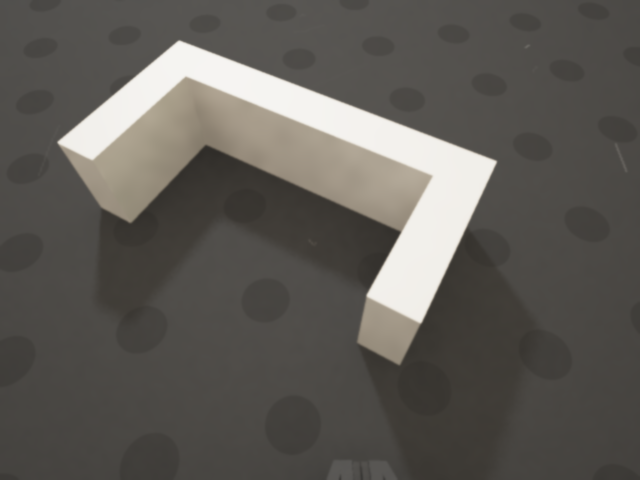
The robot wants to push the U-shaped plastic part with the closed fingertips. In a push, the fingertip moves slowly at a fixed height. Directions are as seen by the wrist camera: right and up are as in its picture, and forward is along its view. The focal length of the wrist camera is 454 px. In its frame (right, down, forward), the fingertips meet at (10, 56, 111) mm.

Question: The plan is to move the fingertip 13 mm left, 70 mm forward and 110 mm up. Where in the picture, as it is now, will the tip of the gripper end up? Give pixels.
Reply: (311, 104)

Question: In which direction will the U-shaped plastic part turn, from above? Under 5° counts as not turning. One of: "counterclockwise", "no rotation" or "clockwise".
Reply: counterclockwise
